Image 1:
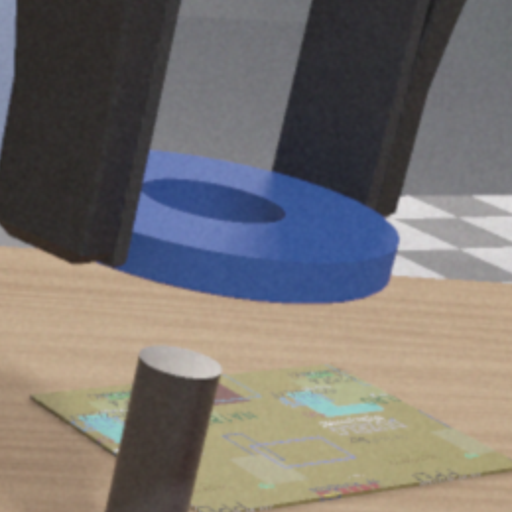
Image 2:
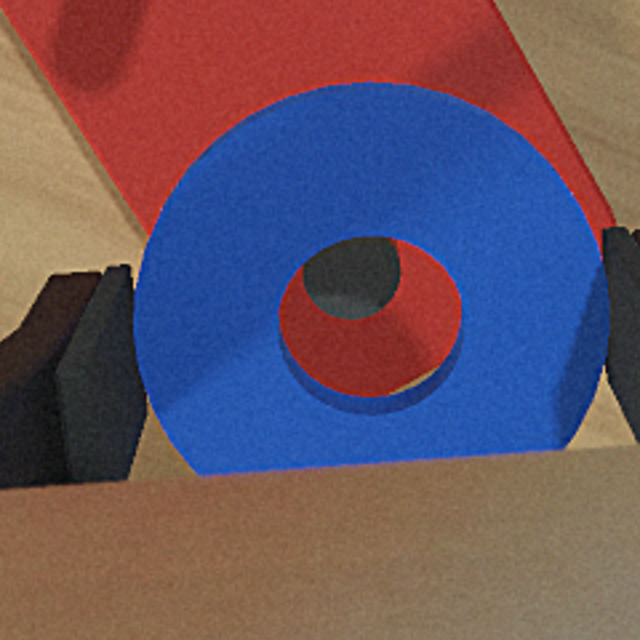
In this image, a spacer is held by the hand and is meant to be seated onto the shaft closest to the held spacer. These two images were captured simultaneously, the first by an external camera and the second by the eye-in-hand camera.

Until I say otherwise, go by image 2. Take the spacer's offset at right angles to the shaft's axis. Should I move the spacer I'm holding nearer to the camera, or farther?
I should move it farther.

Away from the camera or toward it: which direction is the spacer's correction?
Away from the camera.

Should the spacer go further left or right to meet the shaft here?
left

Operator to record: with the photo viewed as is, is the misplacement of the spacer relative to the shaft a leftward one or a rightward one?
Rightward
